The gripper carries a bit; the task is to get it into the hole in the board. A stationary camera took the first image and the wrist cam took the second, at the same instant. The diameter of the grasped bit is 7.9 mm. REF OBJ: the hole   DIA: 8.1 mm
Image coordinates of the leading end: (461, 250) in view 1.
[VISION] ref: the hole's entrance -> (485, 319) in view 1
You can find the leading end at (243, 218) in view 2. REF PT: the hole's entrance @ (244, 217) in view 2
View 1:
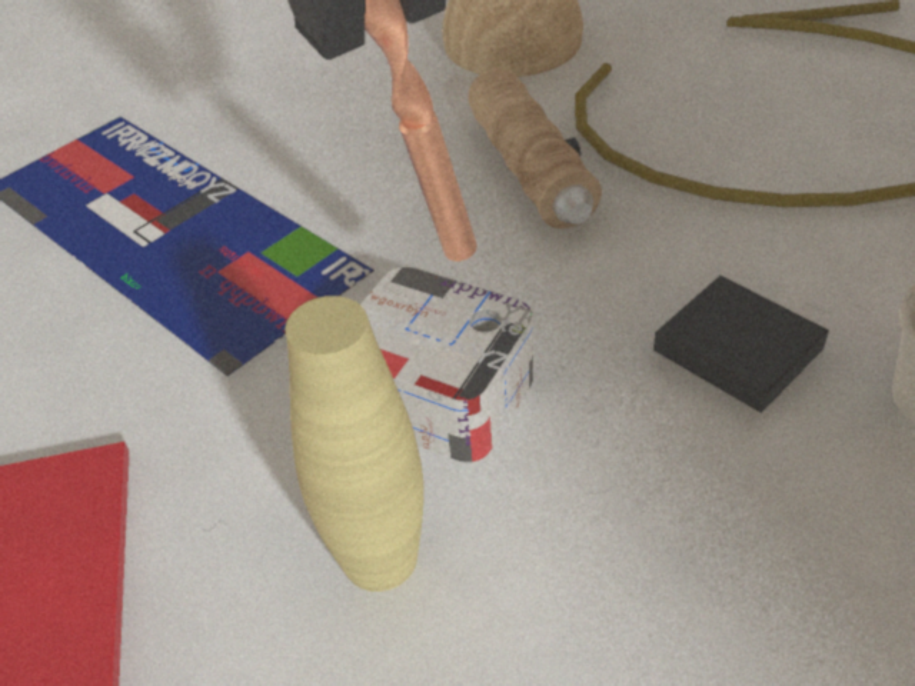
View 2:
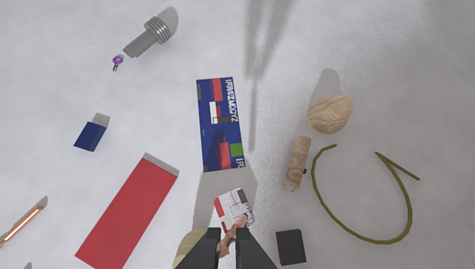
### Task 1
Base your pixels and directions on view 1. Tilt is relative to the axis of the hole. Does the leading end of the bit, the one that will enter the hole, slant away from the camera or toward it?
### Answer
away
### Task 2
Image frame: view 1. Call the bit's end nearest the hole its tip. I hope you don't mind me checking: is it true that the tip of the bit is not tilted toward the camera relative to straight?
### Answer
Yes
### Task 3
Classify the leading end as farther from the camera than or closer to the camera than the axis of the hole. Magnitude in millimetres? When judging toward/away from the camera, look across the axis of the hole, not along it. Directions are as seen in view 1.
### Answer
Farther, 0.3 mm
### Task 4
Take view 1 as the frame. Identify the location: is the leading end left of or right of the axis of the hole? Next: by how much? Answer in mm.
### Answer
Left, 4.6 mm
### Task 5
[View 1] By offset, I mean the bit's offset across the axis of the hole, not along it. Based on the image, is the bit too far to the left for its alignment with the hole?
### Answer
Yes
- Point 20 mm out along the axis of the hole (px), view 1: (481, 258)
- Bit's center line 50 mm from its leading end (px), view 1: (402, 76)
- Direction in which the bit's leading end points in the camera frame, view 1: [0.22, 0.58, 0.78]
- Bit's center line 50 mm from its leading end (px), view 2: (234, 232)
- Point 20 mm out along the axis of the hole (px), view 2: (246, 221)
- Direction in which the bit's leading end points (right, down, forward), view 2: [0.14, 0.27, 0.95]
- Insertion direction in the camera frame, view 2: [-0.06, 0.27, 0.96]
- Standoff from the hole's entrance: 22.5 mm
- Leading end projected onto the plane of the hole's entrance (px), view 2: (241, 214)
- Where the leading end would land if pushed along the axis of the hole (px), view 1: (466, 320)
